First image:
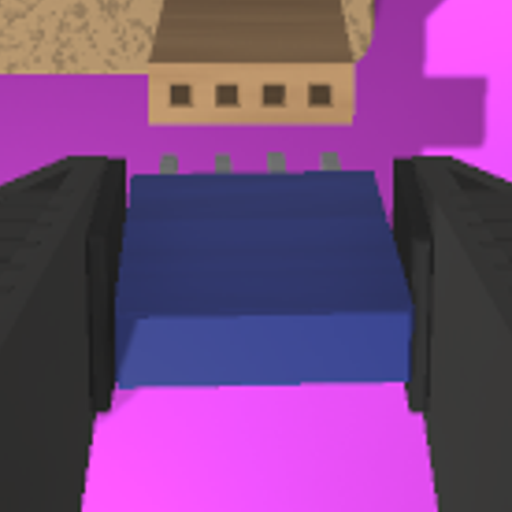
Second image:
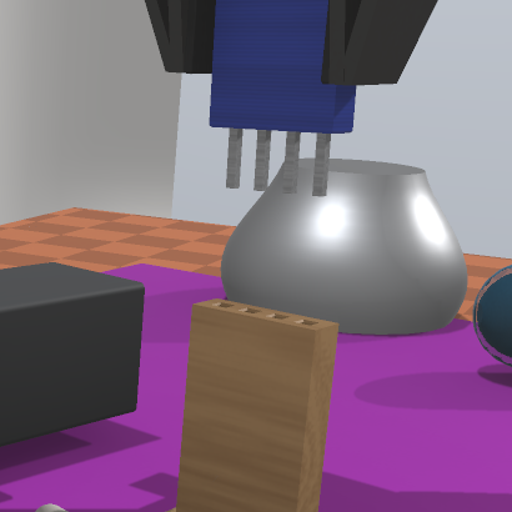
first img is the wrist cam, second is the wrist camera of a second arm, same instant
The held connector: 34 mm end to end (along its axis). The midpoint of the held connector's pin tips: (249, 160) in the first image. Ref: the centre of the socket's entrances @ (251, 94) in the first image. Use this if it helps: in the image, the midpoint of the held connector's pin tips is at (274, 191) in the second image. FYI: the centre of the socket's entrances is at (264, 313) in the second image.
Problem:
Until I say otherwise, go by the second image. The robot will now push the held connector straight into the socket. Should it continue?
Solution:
Yes. It's lined up and straight, so guide it straight in.
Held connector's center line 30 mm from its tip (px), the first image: (262, 324)
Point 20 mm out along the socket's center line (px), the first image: (249, 166)
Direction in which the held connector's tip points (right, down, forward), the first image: [-0.04, -0.25, 0.97]
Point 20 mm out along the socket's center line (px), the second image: (276, 186)
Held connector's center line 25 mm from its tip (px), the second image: (286, 23)
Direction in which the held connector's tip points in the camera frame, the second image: [-0.02, 0.97, 0.23]
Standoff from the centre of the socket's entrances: 19.2 mm
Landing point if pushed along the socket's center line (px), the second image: (263, 313)
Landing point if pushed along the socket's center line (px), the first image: (250, 91)
